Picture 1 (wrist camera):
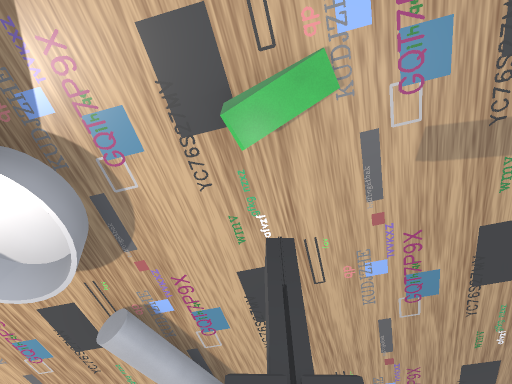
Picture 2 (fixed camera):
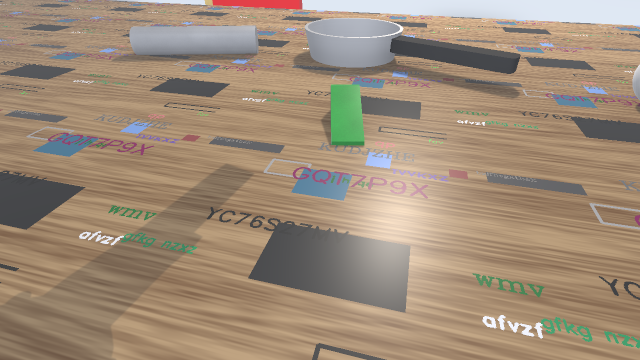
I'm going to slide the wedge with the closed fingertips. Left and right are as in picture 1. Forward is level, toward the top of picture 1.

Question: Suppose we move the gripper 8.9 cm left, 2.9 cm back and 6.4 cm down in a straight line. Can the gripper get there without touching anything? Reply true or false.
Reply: true
